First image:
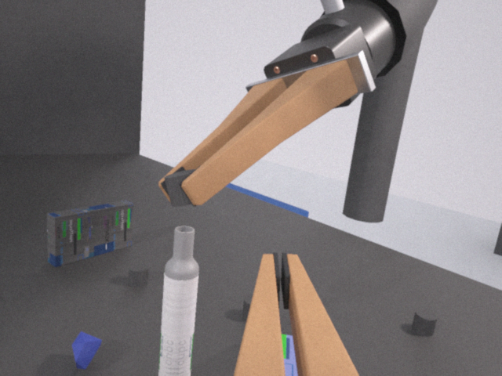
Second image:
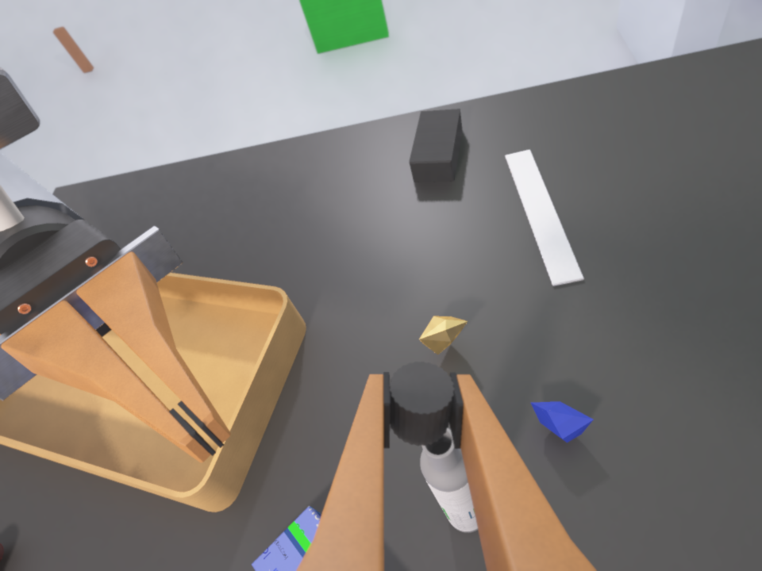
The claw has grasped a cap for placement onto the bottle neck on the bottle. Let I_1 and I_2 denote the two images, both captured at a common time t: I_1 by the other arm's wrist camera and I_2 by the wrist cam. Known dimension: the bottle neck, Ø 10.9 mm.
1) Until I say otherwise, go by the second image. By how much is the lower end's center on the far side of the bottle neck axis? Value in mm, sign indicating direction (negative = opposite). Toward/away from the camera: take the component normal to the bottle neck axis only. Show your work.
The second image: lower end at [418, 418], bottle neck at [438, 441]
The first image: lower end at [188, 201], bottle neck at [184, 229]
Let g be the gap along the axis, d the offset away from the second image's camera, and s the offset to the right in the second image
s ≈ -2.8 mm
In the second image it looks 7.8 mm out along the axis: 0.33 g + 0.94 d + 0.02 s = 7.8
In the first image it looks 14.8 mm out along the axis: 0.94 g - 0.27 d + 0.21 s = 14.8
Solving: g = 17.1 mm, d = 2.4 mm
=> 2.4

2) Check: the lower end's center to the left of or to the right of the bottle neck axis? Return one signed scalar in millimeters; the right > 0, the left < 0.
-2.8

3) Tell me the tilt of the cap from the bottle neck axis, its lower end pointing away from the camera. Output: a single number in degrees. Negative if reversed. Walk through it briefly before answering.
Lower end at [418, 418]
10 mm back along its center line: [420, 398]
If it were straight, that would be at [413, 406]
The difference has a component of 4.6 px further from the camera
At about 3.34 px/mm, that's 4.6 / 3.34 = 1.4 mm
Its back end leans asin(1.4 / 10) = 8° that way, so its lower end points nearer to the camera
=> -8

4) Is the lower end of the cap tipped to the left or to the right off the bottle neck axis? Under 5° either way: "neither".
left

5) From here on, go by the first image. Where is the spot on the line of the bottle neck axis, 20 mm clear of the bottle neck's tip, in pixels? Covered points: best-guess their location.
[187, 194]

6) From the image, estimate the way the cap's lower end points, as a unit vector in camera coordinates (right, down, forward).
[0.21, 0.96, 0.20]

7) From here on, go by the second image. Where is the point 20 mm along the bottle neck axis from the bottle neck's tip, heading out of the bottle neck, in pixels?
[429, 418]

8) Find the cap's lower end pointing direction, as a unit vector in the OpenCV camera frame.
[0.00, 0.75, 0.66]

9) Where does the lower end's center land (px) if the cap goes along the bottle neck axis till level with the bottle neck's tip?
[427, 437]

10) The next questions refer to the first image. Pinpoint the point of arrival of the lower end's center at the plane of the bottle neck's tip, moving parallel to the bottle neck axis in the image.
[185, 231]
